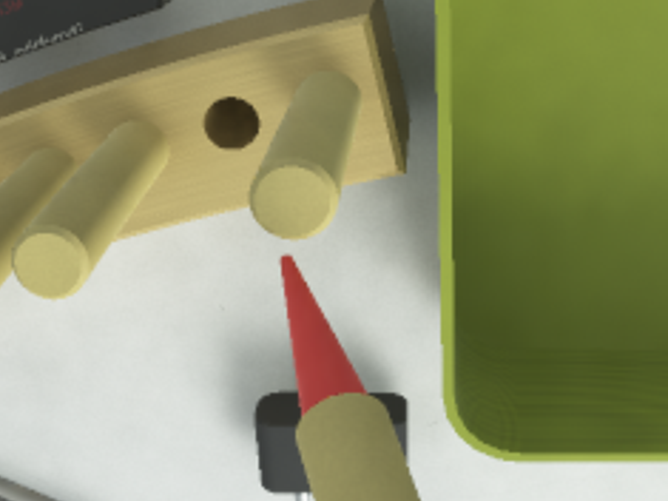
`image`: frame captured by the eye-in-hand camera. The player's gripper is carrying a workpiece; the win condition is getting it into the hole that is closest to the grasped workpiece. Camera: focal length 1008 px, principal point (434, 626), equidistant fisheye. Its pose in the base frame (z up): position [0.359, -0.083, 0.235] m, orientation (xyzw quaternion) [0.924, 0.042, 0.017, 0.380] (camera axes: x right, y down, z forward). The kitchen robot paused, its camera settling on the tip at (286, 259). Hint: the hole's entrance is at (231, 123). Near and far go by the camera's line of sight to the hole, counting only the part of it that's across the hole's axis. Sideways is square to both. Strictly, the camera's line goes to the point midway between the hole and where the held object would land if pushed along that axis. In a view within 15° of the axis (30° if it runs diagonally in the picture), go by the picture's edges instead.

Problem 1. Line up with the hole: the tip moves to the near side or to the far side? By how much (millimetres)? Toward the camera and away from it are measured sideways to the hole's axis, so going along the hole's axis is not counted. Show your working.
Tip at (286, 259), hole at (231, 123)
Gap along the axis ≈ 44.6 mm
Pushed straight in, it lands at (314, 169)
Its miss has a component of 10.0 px to the far side
Scale that way ≈ 4.74 px/mm
Offset = 10.0 / 4.74 = 2.1 mm
Answer: Near side, 2.1 mm
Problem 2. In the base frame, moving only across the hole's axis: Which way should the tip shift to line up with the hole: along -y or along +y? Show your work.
Move right ≈ -18.9 mm, along [0.92, -0.38, 0.00]
Move to the far side ≈ -2.1 mm, along [-0.38, -0.92, 0.00]
y: -18.9 × -0.38 + -2.1 × -0.92 = 9.1 mm
Answer: +y
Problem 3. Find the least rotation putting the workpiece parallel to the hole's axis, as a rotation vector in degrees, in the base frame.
[-13, -19, 0]
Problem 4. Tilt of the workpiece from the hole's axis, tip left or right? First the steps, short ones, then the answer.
Tip at (286, 259)
50 mm back along its center line: (365, 494)
If it were straight, that would be at (235, 431)
The difference has a component of 151.2 px right
At about 8.0 px/mm, that's 151.2 / 8.0 = 18.9 mm
Its rear end leans asin(18.9 / 50) = 22° that way, so its tip points left
Answer: Left
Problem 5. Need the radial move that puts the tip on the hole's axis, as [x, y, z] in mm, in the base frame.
[-16.6, 9.2, 0.0]
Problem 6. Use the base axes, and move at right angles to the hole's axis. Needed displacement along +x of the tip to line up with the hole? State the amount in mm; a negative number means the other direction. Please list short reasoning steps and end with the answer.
Move right ≈ -18.9 mm, along [0.92, -0.38, 0.00]
Move to the far side ≈ -2.1 mm, along [-0.38, -0.92, 0.00]
x: -18.9 × 0.92 + -2.1 × -0.38 = -16.6 mm
Answer: -16.6
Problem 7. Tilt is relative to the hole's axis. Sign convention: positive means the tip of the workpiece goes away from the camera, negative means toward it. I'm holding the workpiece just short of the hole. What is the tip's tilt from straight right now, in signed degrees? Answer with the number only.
-5
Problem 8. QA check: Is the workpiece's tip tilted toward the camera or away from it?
The tip is tilted 5° toward the camera.
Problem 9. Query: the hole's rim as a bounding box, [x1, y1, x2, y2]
[203, 97, 259, 149]
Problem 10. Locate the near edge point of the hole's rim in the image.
(242, 99)
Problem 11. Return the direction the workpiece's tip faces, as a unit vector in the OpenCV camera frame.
[-0.29, -0.83, 0.48]
